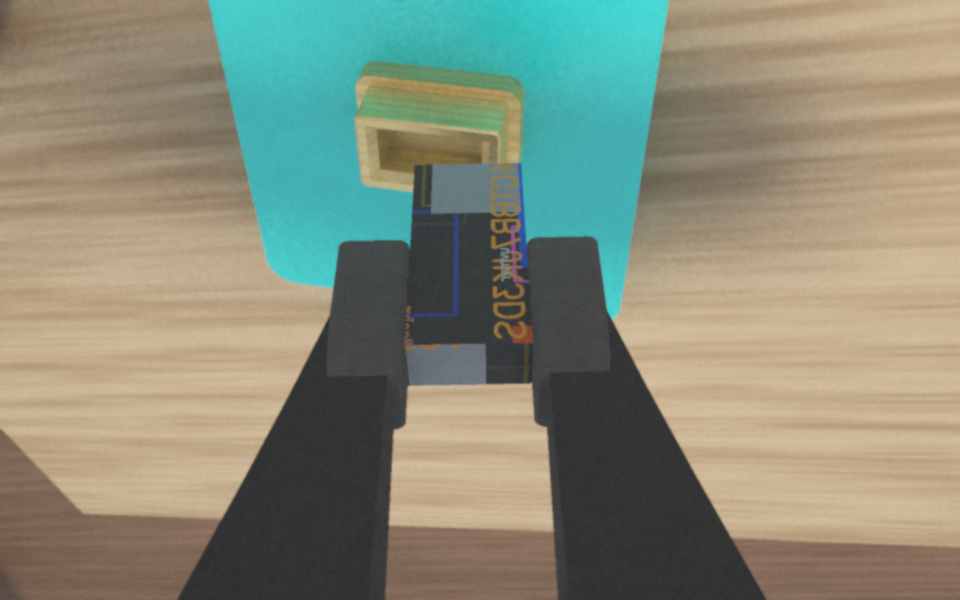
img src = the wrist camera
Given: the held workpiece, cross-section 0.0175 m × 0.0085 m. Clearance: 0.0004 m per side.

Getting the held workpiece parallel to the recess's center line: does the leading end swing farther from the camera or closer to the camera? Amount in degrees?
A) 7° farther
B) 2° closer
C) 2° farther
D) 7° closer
D
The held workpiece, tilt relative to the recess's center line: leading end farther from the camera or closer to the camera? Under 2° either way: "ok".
farther
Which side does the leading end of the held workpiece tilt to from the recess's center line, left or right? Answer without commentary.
left
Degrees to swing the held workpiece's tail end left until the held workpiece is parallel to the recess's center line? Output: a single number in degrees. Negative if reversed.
10
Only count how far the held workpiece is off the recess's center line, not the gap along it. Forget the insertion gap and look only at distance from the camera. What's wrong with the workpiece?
Too close to the camera.
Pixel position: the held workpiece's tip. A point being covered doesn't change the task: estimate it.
(468, 183)
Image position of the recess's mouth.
(427, 161)
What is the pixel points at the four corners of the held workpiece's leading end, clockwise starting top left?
(414, 164), (521, 162), (520, 202), (417, 204)
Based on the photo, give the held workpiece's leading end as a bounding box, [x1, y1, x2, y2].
[414, 162, 521, 204]
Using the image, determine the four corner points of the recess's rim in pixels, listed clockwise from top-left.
(374, 134), (480, 147), (480, 188), (378, 175)
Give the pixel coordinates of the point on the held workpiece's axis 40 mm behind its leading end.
(469, 361)
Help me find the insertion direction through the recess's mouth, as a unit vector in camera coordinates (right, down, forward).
[0.18, -0.74, 0.65]
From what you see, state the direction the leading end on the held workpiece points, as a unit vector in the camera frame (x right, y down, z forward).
[-0.01, -0.70, 0.71]
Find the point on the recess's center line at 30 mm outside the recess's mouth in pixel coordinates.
(385, 289)
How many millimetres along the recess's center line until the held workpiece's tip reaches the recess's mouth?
4.4 mm
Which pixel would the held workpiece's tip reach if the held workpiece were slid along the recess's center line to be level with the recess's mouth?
(473, 166)
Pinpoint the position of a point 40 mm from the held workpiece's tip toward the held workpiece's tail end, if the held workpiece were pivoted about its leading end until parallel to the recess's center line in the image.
(415, 370)
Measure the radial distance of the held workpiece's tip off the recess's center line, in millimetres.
7.9 mm
